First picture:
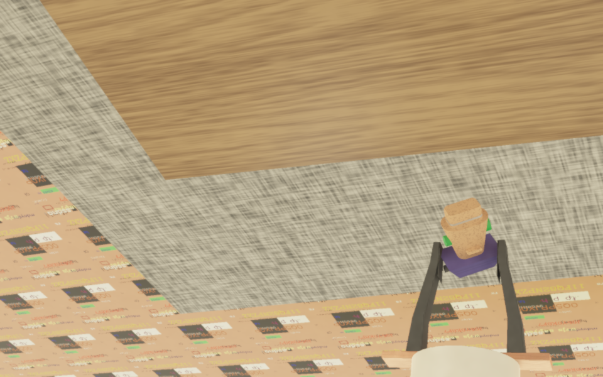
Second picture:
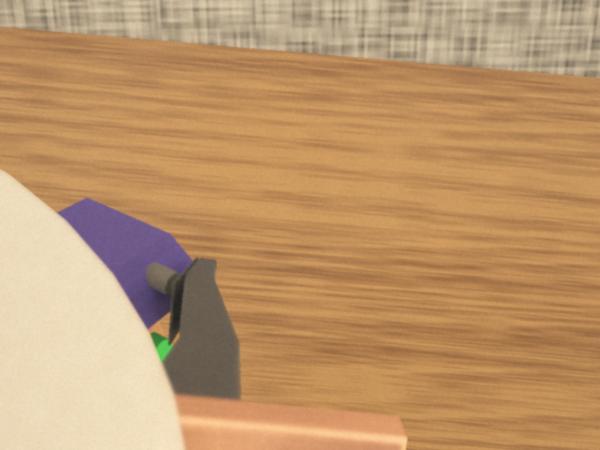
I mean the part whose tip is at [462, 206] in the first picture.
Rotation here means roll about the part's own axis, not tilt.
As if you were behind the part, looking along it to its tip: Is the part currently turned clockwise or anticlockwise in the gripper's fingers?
Clockwise
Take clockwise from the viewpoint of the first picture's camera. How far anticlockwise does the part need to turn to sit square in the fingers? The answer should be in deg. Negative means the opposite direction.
-27
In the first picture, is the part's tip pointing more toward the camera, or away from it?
Toward
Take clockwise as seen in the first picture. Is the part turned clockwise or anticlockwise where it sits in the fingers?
Anticlockwise
